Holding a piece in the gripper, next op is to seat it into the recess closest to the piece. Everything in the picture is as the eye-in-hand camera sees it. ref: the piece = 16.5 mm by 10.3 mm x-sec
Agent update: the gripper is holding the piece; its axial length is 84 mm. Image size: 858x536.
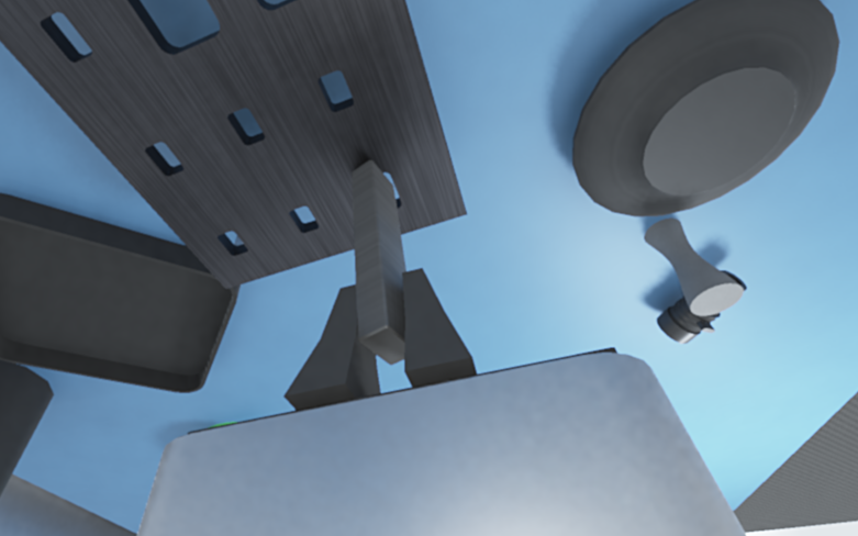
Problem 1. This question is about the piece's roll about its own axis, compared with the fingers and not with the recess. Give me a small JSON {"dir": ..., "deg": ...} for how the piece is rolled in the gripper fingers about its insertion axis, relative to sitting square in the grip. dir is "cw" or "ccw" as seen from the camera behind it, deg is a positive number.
{"dir": "ccw", "deg": 18.7}

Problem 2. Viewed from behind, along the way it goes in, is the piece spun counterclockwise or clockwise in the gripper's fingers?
counterclockwise

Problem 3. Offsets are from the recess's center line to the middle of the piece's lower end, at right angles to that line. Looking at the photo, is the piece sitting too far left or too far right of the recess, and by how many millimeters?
Too far left, 3.2 mm

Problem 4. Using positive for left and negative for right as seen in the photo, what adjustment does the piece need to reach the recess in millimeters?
-3.2 mm

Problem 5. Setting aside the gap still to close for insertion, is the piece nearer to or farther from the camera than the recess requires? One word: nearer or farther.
nearer

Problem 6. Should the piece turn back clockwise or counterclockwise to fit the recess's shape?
clockwise

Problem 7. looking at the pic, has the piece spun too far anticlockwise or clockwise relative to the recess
anticlockwise

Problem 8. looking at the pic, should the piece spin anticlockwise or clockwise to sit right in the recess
clockwise
